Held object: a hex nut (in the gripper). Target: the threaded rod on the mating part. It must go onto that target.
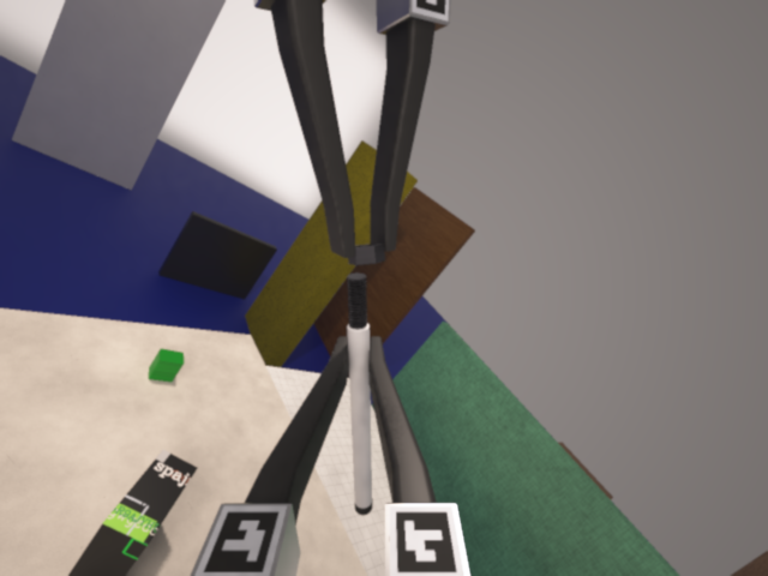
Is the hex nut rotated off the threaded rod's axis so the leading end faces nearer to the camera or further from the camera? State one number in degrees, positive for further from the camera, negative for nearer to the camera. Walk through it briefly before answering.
If it were straight, the hex nut would be seen about 73° from end-on
It's seen about 83° from end-on
Its rear end leans 83 - 73 = 10° further from the camera, so its leading end points nearer to the camera
=> -10
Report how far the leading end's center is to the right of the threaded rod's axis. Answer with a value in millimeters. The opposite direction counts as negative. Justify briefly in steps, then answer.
Leading end at (367, 262), threaded rod at (356, 276)
Gap along the axis ≈ 5.0 mm
Pushed straight on, it lands at (367, 274)
Its miss has a component of 10.7 px to the right
Scale that way ≈ 2.49 px/mm
Offset = 10.7 / 2.49 = 4.3 mm
=> +4.3
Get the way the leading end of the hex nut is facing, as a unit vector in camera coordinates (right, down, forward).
[0.10, 0.98, 0.20]
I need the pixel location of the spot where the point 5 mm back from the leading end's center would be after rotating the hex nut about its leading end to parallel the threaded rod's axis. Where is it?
(366, 250)
